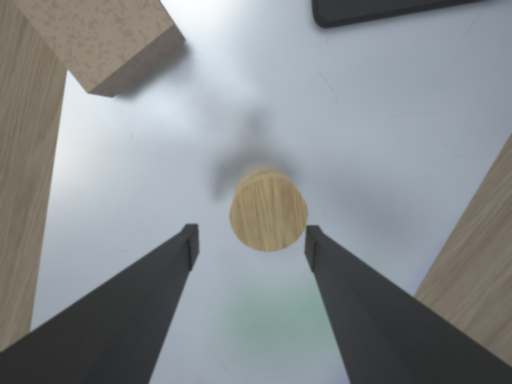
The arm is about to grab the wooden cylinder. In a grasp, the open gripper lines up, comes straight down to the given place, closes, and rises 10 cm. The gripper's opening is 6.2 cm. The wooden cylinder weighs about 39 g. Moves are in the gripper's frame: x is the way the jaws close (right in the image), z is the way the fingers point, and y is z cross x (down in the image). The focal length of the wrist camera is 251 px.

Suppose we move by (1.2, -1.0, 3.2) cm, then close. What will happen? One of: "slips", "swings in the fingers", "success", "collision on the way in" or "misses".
success
